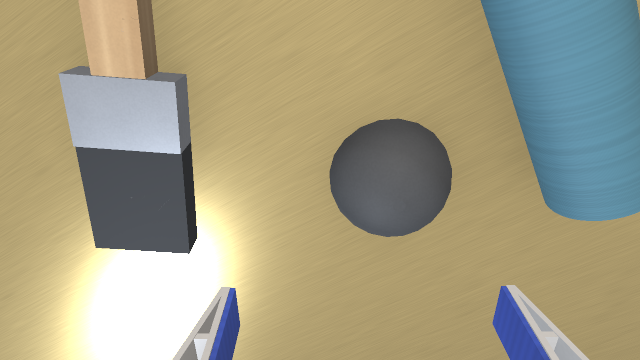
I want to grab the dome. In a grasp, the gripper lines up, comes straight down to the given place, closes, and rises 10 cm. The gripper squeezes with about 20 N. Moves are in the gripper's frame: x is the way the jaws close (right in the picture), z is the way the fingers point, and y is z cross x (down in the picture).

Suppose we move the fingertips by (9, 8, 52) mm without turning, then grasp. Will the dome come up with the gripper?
No

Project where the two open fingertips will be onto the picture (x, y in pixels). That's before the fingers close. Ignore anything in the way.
(286, 226) and (463, 224)

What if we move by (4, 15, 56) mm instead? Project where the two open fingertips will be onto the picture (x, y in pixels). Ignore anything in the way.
(276, 234) and (445, 233)
